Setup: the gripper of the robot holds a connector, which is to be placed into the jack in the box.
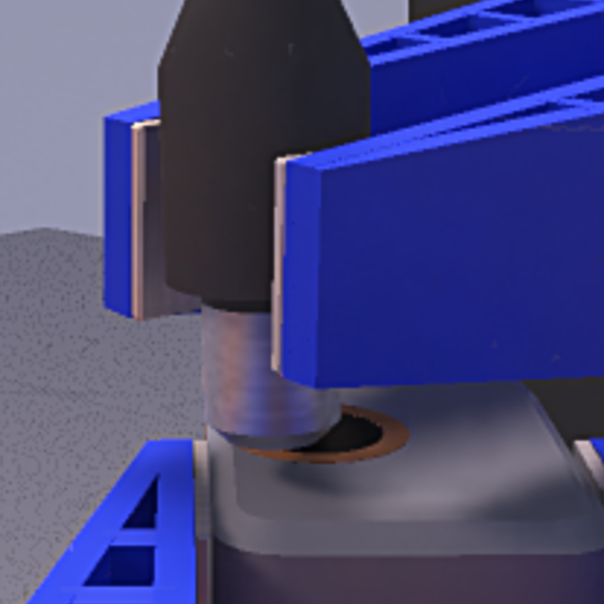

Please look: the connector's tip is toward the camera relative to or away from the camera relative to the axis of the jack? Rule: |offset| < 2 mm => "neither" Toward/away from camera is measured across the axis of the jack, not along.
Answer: Toward
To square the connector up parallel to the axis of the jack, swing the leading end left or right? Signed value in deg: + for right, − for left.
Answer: -2
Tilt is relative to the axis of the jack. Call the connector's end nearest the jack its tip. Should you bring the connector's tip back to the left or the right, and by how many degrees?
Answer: The left, 2°
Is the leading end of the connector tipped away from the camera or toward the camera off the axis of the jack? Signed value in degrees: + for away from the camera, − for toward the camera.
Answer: -2
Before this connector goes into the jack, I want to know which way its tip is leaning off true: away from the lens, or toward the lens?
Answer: Toward the lens
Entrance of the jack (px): [316, 431]
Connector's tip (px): [273, 436]
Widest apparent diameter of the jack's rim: 134 px
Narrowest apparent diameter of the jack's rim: 44 px
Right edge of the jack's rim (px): [383, 433]
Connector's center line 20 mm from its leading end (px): [267, 208]
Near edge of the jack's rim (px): [316, 454]
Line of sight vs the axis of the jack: 71°
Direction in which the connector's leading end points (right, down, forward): [0.03, 0.98, 0.19]
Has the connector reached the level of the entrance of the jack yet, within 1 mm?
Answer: No
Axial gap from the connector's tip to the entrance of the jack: 3.8 mm
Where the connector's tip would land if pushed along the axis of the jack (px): [272, 477]
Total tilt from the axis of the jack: 3°
